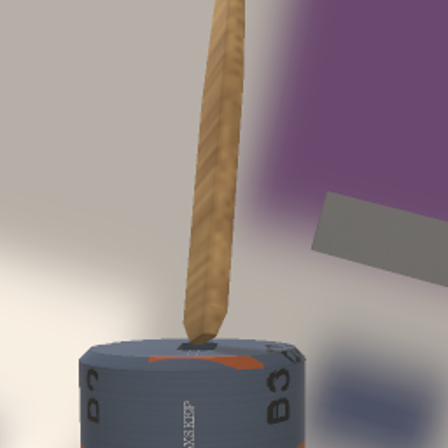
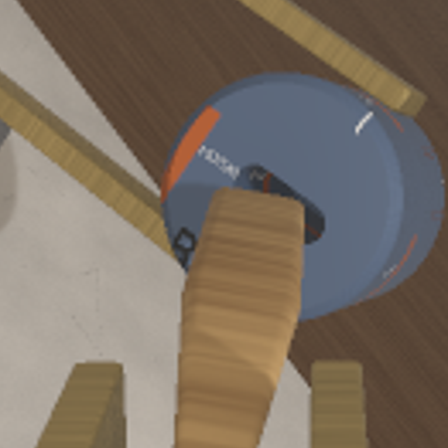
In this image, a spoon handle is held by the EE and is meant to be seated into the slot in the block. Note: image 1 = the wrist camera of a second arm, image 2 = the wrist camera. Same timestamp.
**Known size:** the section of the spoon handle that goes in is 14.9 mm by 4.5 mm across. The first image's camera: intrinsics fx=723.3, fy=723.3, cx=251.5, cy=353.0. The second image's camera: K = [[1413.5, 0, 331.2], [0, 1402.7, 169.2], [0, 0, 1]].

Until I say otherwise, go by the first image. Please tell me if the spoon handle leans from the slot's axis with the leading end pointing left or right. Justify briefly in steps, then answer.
Leading end at (202, 339)
50 mm back along its center line: (221, 92)
If it were straight, that would be at (200, 49)
The difference has a component of 22.4 px right
At about 5.45 px/mm, that's 22.4 / 5.45 = 4.1 mm
Its tail end leans asin(4.1 / 50) = 5° that way, so its leading end points left
Answer: Left
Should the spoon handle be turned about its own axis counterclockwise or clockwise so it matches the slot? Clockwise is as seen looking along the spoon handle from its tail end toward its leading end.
Clockwise
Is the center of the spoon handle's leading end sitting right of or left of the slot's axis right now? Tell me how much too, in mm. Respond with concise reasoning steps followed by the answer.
Leading end at (202, 339), slot at (197, 346)
Gap along the axis ≈ 1.5 mm
Pushed straight in, it lands at (202, 347)
Its miss has a component of 5.0 px right
Scale that way ≈ 5.54 px/mm
Offset = 5.0 / 5.54 = 0.9 mm
Answer: Right, 0.9 mm
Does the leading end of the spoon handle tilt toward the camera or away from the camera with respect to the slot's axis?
Toward
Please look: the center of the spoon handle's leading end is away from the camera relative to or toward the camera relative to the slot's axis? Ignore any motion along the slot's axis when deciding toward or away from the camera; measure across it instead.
Toward
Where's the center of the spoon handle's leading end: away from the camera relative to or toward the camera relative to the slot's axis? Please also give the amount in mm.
Toward, 2.7 mm
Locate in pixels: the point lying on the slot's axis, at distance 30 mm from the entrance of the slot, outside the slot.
(196, 178)
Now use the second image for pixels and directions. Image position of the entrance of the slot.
(278, 204)
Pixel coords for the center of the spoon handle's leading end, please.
(259, 200)
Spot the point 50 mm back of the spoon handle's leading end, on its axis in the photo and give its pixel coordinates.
(241, 300)
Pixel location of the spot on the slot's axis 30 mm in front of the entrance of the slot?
(218, 206)
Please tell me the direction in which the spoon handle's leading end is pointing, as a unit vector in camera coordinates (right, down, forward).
[0.00, -0.23, 0.97]
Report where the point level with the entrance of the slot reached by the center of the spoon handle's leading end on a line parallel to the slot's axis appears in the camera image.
(262, 200)
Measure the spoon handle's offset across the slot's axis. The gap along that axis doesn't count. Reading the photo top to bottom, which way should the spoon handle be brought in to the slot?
Toward the bottom
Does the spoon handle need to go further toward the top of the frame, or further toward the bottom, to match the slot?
Further toward the bottom
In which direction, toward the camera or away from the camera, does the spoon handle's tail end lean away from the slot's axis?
Toward
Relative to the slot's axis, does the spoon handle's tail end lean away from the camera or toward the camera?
Toward
